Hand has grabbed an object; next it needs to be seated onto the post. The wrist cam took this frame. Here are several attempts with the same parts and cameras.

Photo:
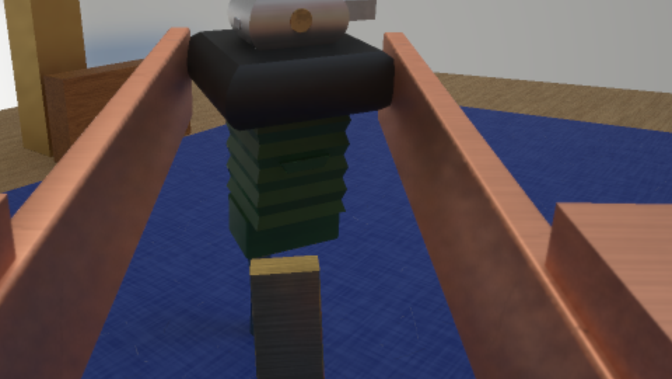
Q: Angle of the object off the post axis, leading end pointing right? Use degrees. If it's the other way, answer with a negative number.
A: -4
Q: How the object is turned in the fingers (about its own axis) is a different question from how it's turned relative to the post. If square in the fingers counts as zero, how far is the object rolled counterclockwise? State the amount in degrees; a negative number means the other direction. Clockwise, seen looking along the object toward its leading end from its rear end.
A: 23
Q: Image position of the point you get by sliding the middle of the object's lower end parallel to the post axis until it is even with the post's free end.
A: (285, 272)

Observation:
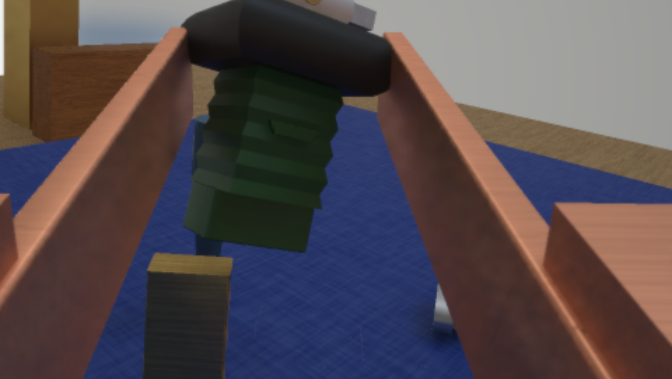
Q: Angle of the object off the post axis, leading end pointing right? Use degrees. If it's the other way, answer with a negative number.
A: -9
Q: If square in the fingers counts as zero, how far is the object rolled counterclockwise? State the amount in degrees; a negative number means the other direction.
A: 29
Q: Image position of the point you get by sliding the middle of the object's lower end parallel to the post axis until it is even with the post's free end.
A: (241, 269)

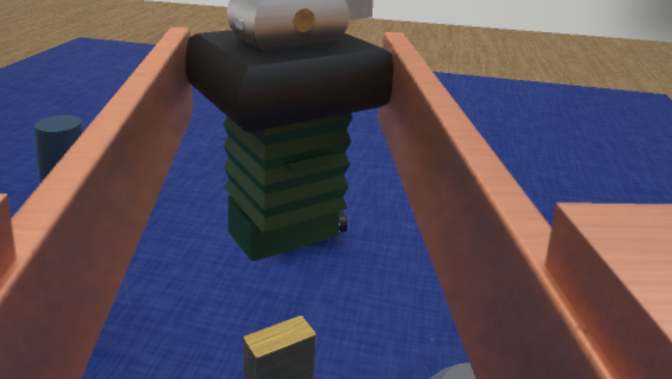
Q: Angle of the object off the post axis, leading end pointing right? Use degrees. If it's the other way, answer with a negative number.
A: 0
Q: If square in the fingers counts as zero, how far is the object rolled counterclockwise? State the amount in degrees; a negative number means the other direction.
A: 28
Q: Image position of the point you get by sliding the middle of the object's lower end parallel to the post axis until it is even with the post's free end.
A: (281, 334)

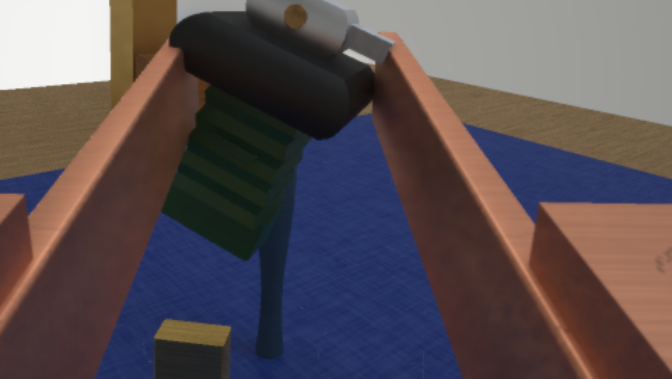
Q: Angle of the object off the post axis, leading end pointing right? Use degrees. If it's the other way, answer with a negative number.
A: -20
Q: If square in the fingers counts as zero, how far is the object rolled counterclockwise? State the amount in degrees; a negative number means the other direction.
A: -19
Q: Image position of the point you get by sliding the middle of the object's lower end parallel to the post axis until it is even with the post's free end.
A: (212, 333)

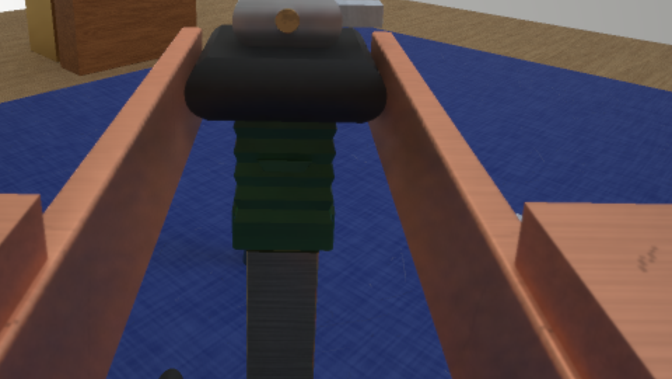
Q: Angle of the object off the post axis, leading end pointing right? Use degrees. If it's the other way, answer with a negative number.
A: 0
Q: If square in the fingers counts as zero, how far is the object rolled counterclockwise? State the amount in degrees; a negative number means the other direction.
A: 0
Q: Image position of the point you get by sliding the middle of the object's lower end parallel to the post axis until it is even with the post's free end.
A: (282, 242)

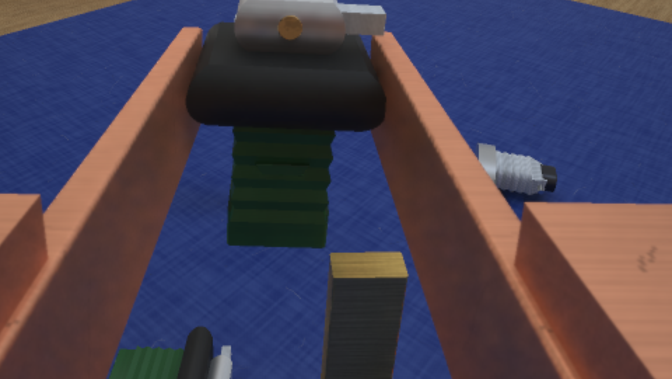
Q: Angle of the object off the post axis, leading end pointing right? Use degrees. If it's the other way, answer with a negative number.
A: -1
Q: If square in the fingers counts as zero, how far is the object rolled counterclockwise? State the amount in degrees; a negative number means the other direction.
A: 1
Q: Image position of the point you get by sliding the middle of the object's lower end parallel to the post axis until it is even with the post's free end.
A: (276, 232)
